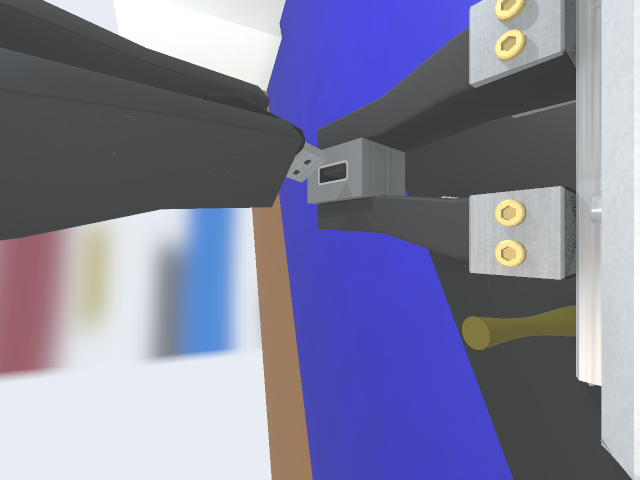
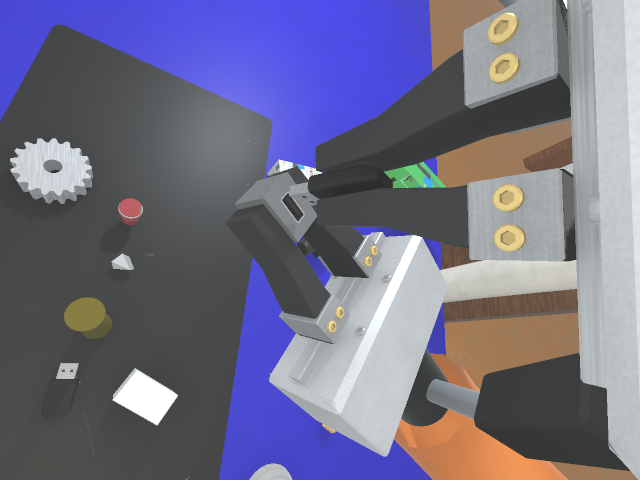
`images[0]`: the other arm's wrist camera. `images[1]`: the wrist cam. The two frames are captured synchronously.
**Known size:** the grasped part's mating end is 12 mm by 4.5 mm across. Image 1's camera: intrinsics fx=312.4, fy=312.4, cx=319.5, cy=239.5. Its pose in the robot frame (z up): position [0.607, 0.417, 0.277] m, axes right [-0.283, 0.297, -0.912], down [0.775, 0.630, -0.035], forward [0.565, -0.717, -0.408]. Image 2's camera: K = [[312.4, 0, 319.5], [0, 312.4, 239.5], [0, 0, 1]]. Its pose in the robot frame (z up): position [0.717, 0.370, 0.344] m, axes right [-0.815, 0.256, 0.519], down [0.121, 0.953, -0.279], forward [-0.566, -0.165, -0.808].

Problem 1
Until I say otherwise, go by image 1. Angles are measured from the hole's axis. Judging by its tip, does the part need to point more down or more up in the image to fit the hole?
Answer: up
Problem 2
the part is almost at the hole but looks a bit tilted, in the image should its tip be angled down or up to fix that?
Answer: its tip should be angled up.
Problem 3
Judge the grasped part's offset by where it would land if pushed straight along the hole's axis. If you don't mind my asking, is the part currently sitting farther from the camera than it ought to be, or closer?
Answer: farther
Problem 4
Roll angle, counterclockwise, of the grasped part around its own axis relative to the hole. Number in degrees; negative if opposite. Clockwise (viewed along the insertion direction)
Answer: +29
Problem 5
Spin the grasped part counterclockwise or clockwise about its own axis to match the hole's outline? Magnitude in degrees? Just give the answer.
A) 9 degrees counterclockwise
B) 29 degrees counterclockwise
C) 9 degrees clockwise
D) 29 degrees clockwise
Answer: D
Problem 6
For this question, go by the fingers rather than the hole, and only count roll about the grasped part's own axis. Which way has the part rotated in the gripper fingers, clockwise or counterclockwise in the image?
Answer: Clockwise
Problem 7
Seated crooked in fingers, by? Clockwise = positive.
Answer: +16°
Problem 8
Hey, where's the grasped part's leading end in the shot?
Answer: (312, 167)
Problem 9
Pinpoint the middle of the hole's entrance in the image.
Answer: (332, 173)
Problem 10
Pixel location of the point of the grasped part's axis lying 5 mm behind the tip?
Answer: (301, 162)
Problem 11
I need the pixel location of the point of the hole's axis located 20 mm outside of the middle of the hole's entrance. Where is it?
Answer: (282, 163)
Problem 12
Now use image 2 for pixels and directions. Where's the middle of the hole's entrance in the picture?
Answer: (293, 207)
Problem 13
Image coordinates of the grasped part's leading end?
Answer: (298, 196)
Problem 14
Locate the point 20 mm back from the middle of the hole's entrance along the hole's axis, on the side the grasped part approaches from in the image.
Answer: (326, 202)
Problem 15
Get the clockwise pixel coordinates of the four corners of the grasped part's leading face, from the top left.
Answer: (289, 185), (308, 197), (306, 206), (288, 195)
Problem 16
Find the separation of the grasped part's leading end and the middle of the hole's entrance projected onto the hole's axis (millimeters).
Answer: 5.4
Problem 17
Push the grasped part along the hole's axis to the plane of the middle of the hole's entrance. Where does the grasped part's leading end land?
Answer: (290, 198)
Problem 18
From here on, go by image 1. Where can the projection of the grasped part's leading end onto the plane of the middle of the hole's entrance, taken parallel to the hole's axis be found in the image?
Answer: (324, 169)
